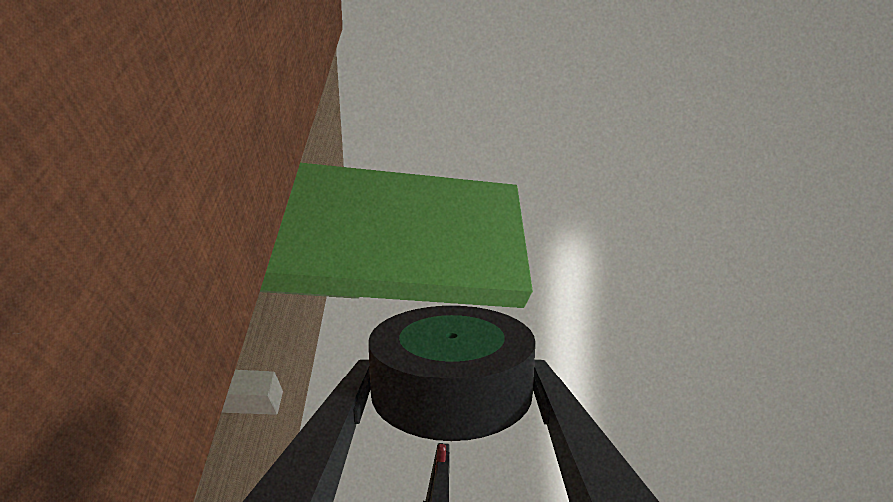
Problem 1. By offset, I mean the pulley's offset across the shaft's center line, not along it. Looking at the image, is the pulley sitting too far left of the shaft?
No

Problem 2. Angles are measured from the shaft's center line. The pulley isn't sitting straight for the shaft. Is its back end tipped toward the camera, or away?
Away

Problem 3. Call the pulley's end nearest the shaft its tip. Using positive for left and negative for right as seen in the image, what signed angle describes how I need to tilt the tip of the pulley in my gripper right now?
5°

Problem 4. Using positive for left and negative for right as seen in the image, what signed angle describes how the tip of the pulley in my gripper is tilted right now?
-5°
